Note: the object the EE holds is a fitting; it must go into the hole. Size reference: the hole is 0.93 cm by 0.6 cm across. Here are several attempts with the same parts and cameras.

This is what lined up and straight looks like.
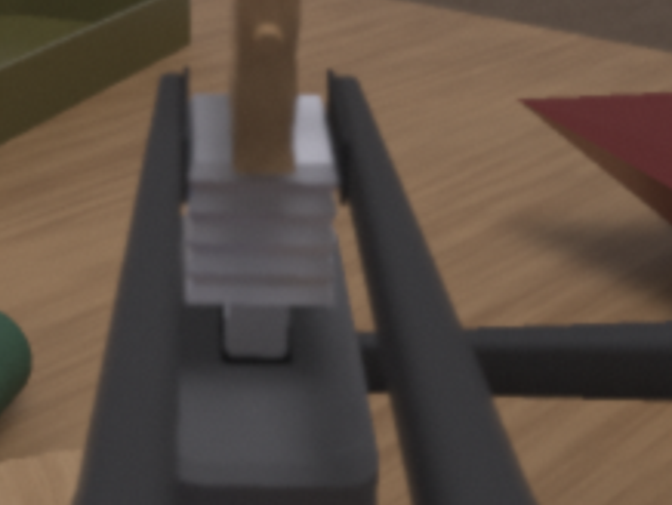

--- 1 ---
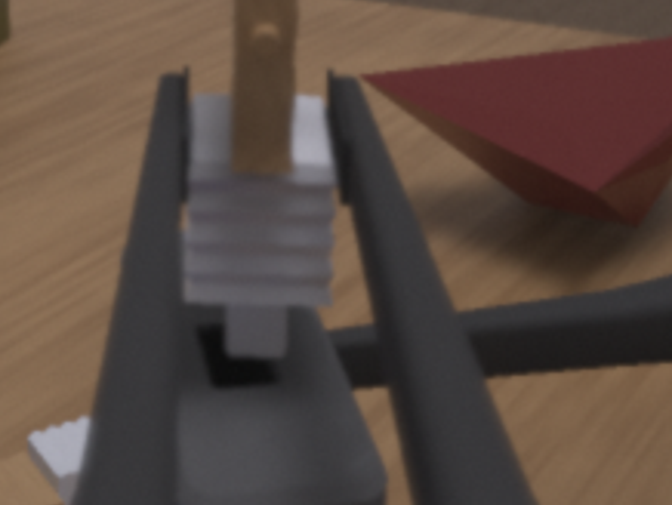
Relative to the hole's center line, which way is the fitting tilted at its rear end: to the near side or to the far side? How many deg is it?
1° to the far side
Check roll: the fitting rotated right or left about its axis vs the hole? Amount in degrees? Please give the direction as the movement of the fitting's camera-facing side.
11° left
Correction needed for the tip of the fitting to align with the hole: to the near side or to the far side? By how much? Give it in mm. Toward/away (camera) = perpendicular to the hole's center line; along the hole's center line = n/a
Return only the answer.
0 mm
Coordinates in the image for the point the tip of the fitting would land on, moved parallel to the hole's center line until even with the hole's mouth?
[254, 352]

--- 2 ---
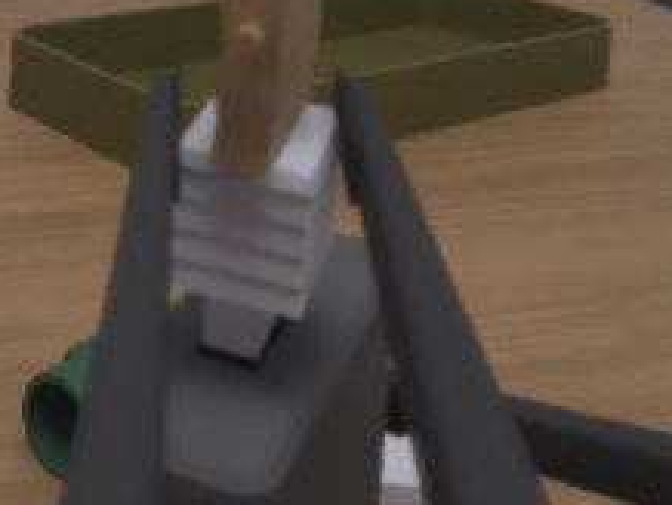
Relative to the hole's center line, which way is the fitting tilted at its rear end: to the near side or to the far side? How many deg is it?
0°
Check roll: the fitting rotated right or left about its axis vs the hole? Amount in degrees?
6° right
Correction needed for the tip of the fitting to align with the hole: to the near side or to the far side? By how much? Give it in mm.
2 mm to the far side
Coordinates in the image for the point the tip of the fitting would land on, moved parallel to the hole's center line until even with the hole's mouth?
[241, 348]

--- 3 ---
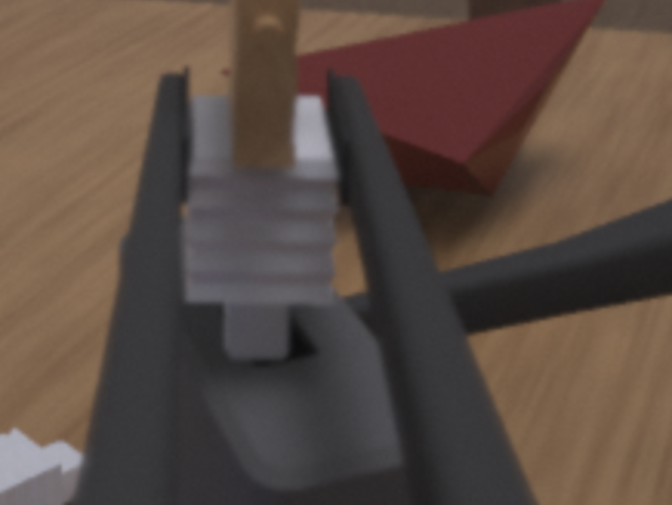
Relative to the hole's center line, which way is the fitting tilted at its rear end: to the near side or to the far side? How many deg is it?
2° to the far side
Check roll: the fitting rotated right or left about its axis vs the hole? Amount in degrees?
20° left
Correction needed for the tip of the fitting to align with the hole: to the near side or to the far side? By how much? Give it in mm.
1 mm to the far side
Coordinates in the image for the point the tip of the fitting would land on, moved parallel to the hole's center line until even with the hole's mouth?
[255, 337]

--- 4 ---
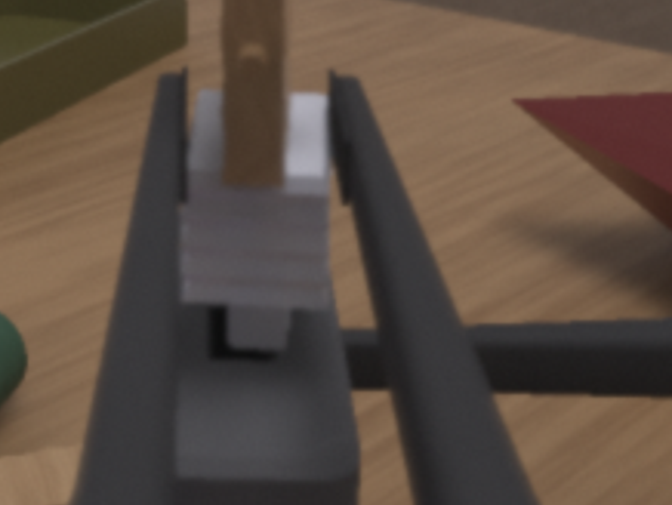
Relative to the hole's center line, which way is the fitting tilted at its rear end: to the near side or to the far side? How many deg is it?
6° to the near side
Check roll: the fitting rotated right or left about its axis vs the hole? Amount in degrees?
6° left
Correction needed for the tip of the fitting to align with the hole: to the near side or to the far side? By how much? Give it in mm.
0 mm
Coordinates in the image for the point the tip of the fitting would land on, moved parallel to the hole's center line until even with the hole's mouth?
[259, 329]

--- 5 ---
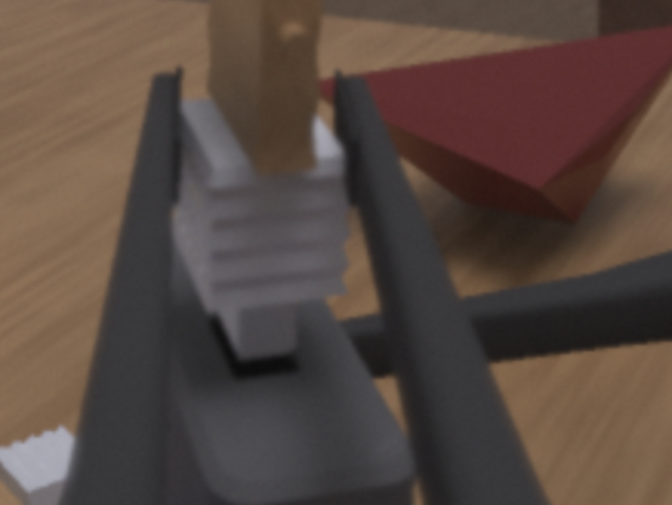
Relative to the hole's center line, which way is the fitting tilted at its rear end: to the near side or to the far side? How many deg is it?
0°
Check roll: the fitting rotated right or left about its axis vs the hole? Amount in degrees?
0°
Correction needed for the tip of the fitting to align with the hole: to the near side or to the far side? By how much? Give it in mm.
0 mm
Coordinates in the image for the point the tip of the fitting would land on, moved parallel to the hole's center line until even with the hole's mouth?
[253, 344]

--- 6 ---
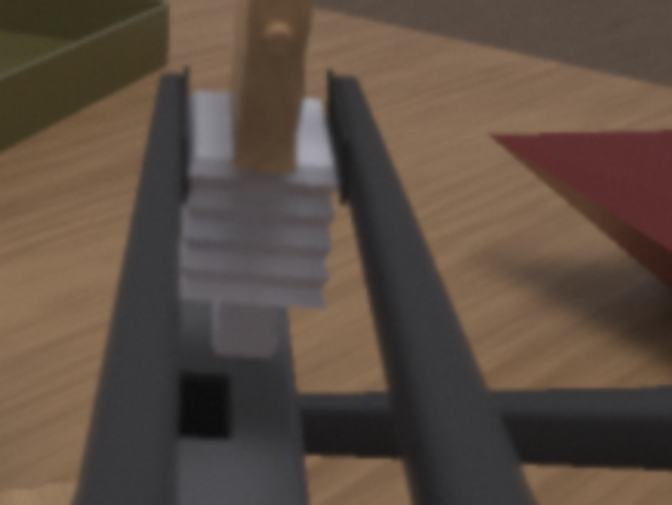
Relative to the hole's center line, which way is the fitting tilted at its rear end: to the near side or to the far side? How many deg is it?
0°
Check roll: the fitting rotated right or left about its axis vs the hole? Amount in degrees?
0°
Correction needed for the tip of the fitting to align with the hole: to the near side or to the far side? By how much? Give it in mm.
2 mm to the near side
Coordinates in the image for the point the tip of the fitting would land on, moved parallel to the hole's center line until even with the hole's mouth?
[239, 397]

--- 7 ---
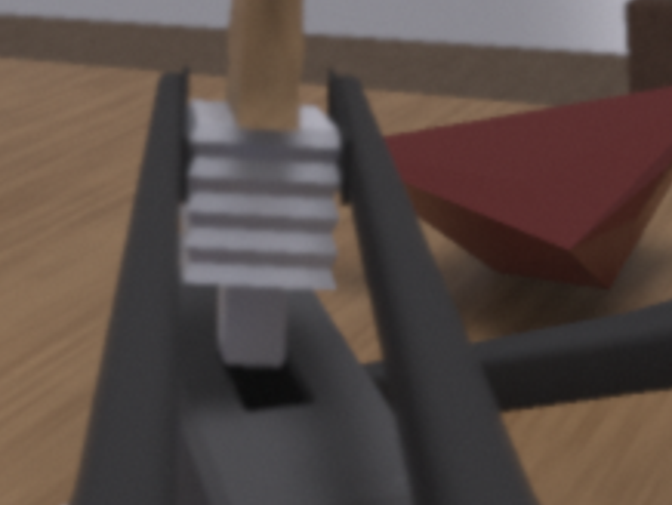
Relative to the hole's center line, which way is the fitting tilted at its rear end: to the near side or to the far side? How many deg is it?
14° to the far side
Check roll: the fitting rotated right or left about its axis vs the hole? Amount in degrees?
12° left
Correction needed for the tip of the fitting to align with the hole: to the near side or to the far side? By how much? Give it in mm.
0 mm
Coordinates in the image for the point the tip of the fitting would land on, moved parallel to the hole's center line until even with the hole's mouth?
[248, 379]
